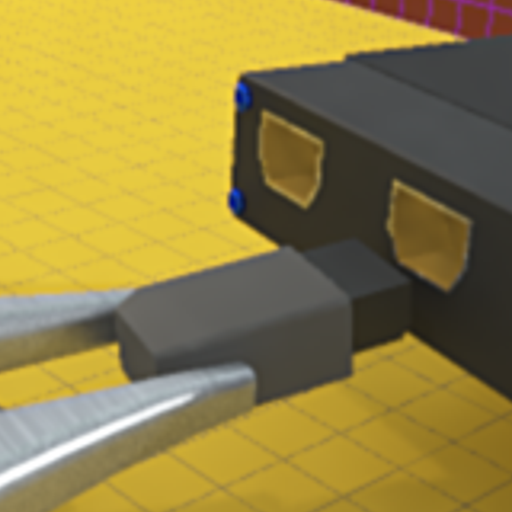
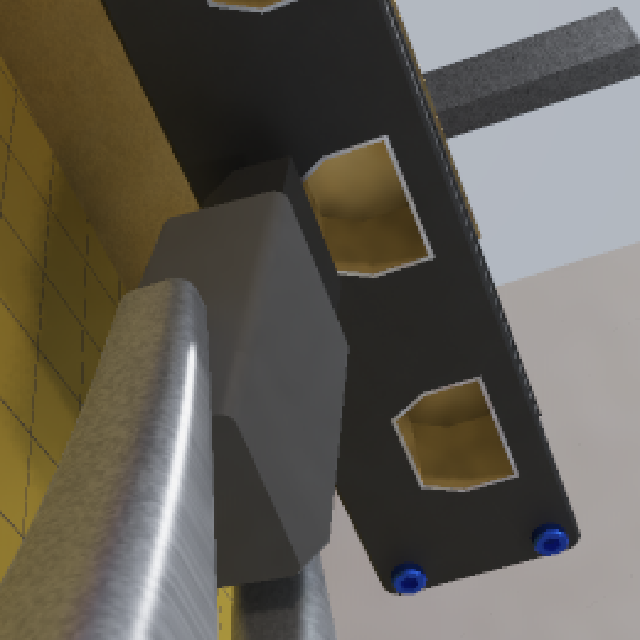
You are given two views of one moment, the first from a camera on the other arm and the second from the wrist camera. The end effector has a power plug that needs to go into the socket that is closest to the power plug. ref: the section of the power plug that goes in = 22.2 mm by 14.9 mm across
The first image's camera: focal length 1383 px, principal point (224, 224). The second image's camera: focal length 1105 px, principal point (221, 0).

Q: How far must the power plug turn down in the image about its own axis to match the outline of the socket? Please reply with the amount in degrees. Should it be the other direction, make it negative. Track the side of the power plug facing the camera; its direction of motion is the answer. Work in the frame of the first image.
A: 0
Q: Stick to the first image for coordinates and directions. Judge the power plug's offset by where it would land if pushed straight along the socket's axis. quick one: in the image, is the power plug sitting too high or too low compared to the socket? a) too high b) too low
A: b
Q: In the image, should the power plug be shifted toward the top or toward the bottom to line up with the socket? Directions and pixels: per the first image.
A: Toward the top
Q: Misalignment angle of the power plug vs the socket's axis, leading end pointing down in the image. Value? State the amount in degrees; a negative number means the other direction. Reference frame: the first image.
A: -4
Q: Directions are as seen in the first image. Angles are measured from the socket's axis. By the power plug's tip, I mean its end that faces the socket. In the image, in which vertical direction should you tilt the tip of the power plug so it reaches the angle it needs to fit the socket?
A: Down
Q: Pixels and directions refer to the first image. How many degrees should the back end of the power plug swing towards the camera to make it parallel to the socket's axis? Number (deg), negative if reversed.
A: +10
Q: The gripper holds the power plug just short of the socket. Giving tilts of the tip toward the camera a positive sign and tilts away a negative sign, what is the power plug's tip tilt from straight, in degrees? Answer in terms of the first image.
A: +10°
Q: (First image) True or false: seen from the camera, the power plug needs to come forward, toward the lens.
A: True
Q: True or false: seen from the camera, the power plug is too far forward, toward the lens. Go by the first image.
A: False
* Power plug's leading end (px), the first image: (383, 291)
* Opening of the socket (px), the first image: (426, 239)
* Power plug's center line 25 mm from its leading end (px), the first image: (274, 323)
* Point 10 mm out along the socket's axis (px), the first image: (386, 247)
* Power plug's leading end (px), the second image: (269, 230)
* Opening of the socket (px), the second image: (359, 215)
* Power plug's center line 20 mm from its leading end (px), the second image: (250, 310)
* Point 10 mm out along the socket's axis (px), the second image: (367, 254)
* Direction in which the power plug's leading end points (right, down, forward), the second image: [0.17, -0.34, 0.92]
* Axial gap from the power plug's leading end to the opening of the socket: 4.8 mm
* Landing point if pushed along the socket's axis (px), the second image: (268, 212)
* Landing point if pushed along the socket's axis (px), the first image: (402, 286)
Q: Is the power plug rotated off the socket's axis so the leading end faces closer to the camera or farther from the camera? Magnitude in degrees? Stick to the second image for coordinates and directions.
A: 5 degrees farther
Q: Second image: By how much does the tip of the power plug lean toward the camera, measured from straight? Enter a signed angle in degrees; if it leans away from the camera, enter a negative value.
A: -5°
